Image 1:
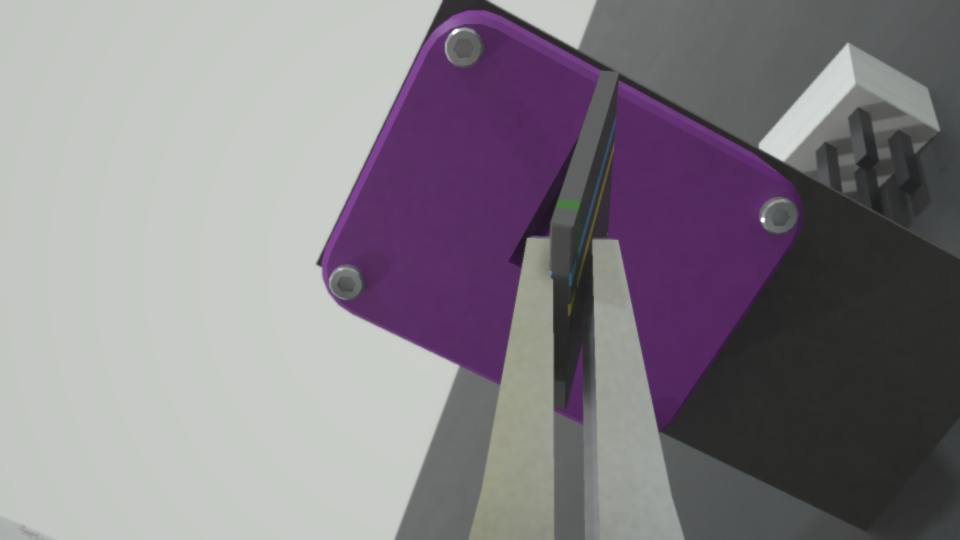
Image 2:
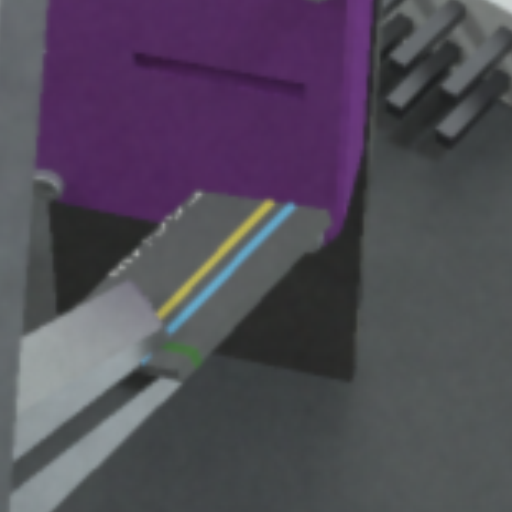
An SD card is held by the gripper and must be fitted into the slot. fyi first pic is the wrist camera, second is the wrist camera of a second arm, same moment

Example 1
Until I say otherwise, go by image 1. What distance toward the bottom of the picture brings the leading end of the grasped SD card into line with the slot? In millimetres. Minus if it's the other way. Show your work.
Leading end at (605,158), slot at (556,197)
Gap along the axis ≈ 21.9 mm
Pushed straight in, it lands at (589,127)
Its miss has a component of 70.6 px toward the top of the picture
Scale that way ≈ 6.47 px/mm
Offset = 70.6 / 6.47 = 10.9 mm
So: 10.9
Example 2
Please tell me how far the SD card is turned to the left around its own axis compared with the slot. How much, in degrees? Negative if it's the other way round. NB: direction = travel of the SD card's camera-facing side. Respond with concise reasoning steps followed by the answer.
Across its leading end, its midline runs from (596,157) to (613,159)
Matched to the slot, that would run from (597,154) to (612,162)
So it's rolled about 27° to the left
So: 27
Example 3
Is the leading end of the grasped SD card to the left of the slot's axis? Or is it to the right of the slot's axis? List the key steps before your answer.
Leading end at (605,158), slot at (556,197)
Gap along the axis ≈ 21.9 mm
Pushed straight in, it lands at (589,127)
Its miss has a component of 29.7 px to the right
Scale that way ≈ 6.59 px/mm
Offset = 29.7 / 6.59 = 4.5 mm
So: right
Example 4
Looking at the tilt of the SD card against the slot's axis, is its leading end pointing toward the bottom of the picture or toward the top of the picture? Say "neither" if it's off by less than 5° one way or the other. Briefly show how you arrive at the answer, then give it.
Leading end at (605,158)
30 mm back along its center line: (562,312)
If it were straight, that would be at (639,227)
The difference has a component of 93.5 px toward the bottom of the picture
At about 9.75 px/mm, that's 93.5 / 9.75 = 9.6 mm
Its tail end leans asin(9.6 / 30) = 19° that way, so its leading end points toward the top of the picture
So: up
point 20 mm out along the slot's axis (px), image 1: (565,236)
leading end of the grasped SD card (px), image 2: (263,205)
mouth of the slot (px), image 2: (219,76)
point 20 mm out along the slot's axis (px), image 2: (182,183)
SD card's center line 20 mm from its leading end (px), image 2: (170,299)
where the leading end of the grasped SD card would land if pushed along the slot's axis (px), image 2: (299,86)
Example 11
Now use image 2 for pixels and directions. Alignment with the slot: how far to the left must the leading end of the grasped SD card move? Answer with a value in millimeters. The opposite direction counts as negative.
11.3
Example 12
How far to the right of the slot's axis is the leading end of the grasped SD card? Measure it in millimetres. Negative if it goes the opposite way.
11.3
